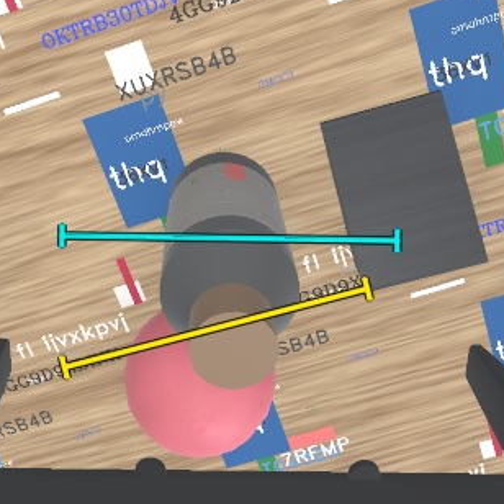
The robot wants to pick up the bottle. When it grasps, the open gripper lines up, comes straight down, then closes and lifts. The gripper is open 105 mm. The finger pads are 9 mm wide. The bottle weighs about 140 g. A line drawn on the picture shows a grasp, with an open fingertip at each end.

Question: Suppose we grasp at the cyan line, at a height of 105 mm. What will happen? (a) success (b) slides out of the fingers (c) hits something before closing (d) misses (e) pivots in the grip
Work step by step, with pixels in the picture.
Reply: Open fingertips: (62, 235) and (397, 240)
Way in: clear.
Between the pads: nothing. They close 13 mm to the side of it.
Answer: d
